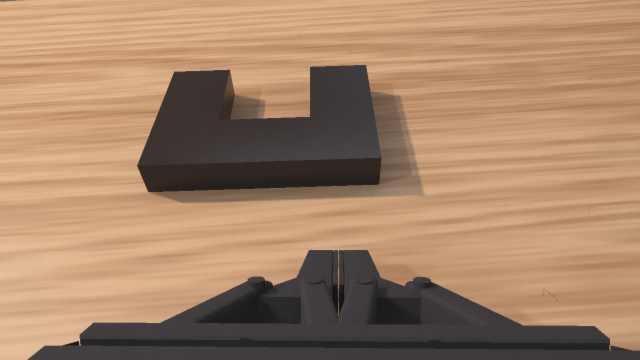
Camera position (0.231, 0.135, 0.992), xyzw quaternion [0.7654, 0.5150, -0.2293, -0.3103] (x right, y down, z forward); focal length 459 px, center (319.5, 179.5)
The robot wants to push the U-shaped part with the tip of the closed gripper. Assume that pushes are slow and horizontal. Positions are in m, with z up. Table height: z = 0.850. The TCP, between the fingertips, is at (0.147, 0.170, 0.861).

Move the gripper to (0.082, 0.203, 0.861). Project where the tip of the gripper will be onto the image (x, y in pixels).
(347, 130)

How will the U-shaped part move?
It slides, and turns counterclockwise by about 20° (seen from above).
